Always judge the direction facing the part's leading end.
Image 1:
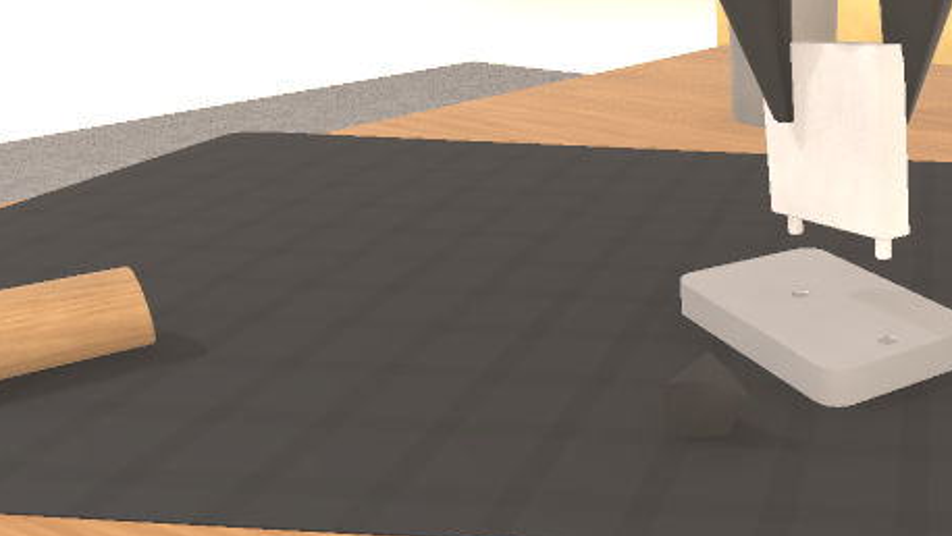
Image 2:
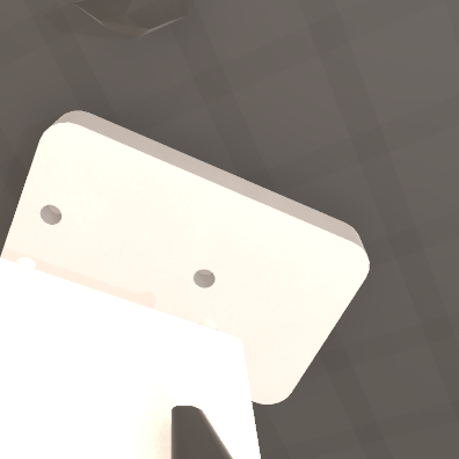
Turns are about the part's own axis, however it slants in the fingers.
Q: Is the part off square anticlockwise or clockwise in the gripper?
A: Anticlockwise
